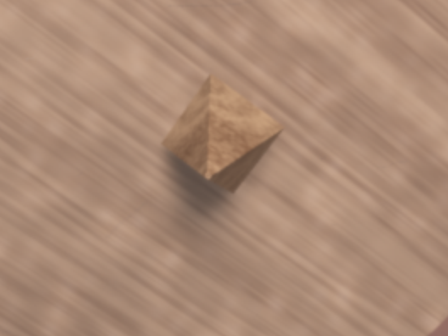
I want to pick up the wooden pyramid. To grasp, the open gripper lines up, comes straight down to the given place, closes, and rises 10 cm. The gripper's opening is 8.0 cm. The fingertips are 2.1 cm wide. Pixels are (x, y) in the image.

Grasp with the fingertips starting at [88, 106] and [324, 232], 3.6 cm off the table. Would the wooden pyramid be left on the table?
No.
